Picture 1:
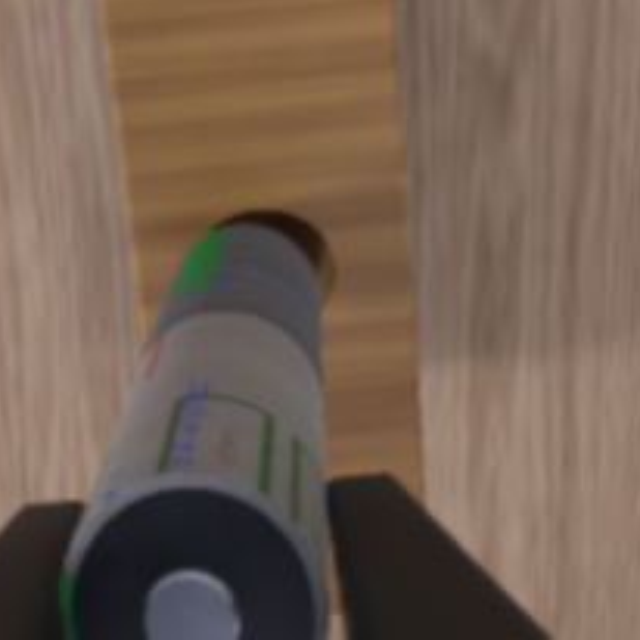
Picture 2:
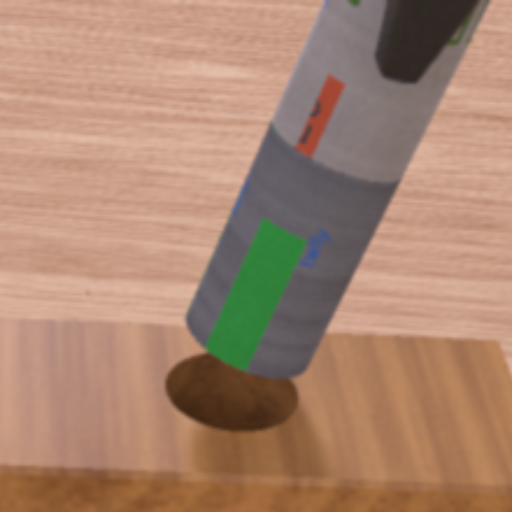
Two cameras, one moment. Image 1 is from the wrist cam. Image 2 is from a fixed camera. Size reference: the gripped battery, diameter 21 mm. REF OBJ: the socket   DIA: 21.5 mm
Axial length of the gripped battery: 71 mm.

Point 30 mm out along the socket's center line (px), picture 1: [276, 416]
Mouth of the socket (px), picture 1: [262, 274]
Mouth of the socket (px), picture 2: [231, 390]
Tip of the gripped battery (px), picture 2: [246, 341]
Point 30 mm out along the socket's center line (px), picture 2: [259, 226]
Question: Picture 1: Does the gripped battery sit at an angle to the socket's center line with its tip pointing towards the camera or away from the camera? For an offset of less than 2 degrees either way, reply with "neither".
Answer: Away
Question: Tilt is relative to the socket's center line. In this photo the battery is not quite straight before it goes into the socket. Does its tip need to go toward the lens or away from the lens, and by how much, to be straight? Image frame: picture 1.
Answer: Toward the lens, 15.1°
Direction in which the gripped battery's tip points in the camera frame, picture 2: [-0.32, 0.76, 0.56]
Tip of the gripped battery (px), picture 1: [245, 298]
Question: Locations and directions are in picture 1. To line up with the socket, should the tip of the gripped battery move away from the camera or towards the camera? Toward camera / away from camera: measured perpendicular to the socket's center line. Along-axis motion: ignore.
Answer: Away
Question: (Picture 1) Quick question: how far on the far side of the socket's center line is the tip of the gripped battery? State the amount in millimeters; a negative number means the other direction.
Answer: -1.5
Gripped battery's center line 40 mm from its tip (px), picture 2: [353, 112]
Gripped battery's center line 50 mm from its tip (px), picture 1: [214, 480]
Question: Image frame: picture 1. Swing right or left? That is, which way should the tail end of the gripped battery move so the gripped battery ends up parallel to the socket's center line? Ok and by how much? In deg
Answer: Right, 4.4 degrees
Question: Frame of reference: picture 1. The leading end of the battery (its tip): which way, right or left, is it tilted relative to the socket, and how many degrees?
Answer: Right, 4.4°
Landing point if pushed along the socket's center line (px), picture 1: [243, 267]
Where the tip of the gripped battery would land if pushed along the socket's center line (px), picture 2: [239, 381]
